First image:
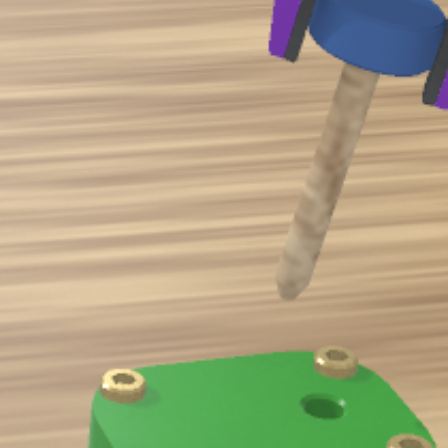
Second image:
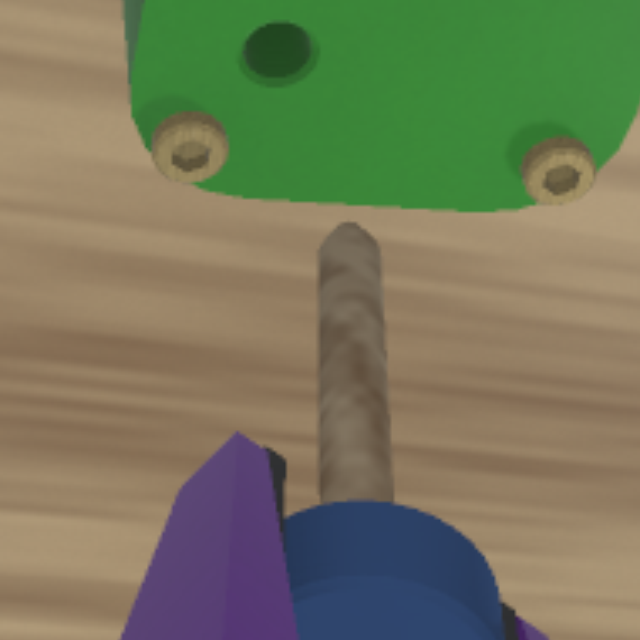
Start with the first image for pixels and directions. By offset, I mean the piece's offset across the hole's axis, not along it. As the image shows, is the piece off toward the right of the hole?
No

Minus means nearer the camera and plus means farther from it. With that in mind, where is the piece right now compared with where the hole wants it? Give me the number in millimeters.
+2.9 mm

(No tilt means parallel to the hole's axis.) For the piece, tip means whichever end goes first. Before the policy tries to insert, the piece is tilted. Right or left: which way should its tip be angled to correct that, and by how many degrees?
Right, 9.8 degrees
